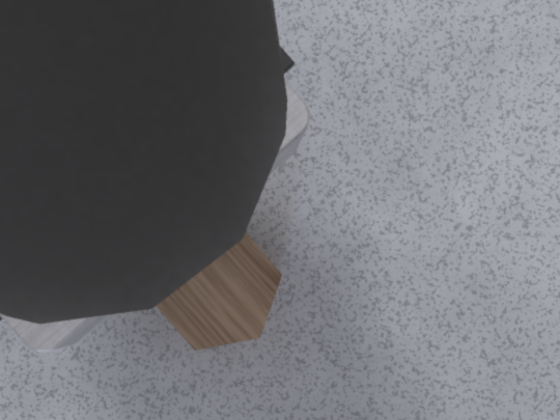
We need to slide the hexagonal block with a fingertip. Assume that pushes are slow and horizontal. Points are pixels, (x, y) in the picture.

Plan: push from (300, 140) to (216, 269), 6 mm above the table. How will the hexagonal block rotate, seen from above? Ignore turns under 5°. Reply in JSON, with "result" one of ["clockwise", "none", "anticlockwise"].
{"result": "anticlockwise"}
